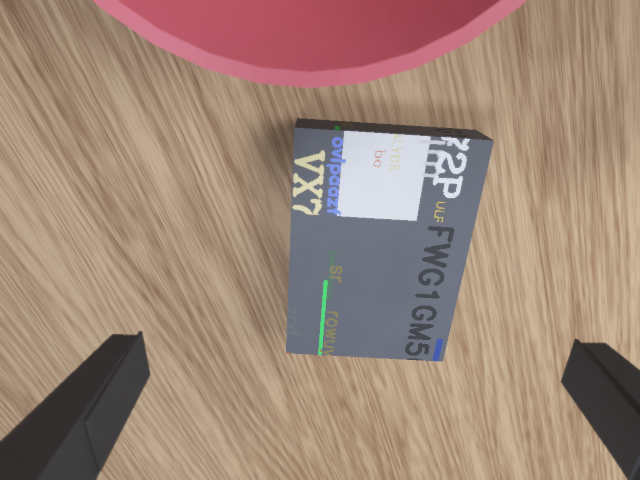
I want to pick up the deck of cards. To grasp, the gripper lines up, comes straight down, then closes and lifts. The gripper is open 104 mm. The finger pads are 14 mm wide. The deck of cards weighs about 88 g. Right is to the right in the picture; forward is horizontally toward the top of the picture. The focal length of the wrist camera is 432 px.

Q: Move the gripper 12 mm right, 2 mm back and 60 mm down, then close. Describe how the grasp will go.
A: It's held firmly, and lifts cleanly.

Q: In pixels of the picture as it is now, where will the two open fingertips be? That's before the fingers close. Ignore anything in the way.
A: (238, 252) and (515, 257)
